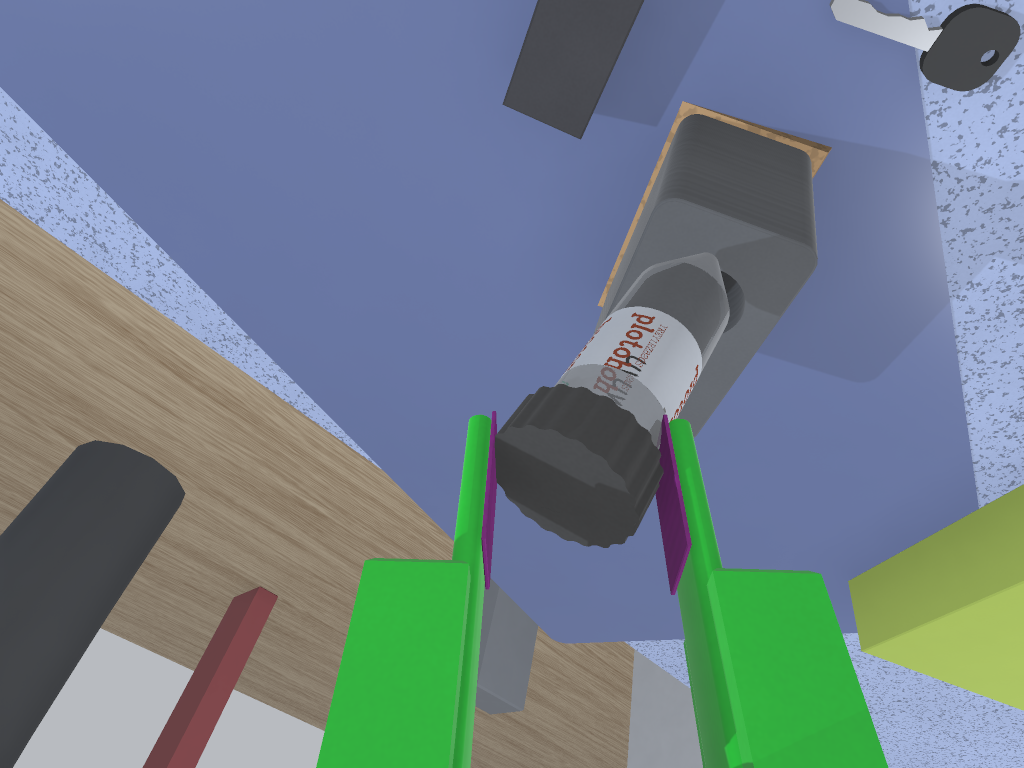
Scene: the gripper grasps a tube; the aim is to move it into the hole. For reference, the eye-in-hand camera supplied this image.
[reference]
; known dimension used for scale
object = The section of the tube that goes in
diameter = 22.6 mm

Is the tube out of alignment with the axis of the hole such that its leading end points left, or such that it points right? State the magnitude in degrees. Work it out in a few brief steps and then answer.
Leading end at (706, 262)
50 mm back along its center line: (627, 384)
If it were straight, that would be at (684, 400)
The difference has a component of 58.8 px left
At about 5.25 px/mm, that's 58.8 / 5.25 = 11.2 mm
Its rear end leans asin(11.2 / 50) = 13° that way, so its leading end points right
Final answer: 13 degrees right
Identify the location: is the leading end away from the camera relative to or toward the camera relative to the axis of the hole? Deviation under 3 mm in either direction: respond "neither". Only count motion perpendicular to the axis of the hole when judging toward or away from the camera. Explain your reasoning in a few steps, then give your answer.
Leading end at (706, 262), hole at (698, 303)
Gap along the axis ≈ 5.3 mm
Pushed straight in, it lands at (708, 251)
Its miss has a component of 52.7 px toward the camera
Scale that way ≈ 3.28 px/mm
Offset = 52.7 / 3.28 = 16.1 mm
Final answer: toward
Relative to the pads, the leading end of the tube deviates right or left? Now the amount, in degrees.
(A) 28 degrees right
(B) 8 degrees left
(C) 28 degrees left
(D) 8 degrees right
A
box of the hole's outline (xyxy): [654, 266, 745, 338]
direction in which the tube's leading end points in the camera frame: [0.50, -0.60, 0.62]
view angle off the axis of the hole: 35 degrees
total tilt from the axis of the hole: 13 degrees
